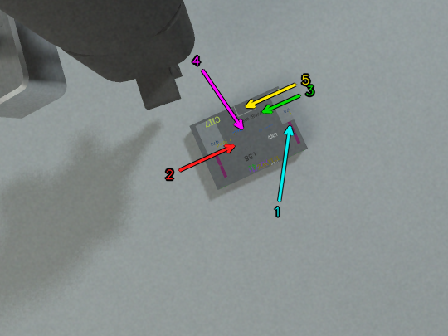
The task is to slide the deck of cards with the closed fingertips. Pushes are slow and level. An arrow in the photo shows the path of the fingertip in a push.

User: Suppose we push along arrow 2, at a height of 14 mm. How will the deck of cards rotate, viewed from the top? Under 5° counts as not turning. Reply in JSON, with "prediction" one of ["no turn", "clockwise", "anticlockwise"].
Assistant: {"prediction": "no turn"}
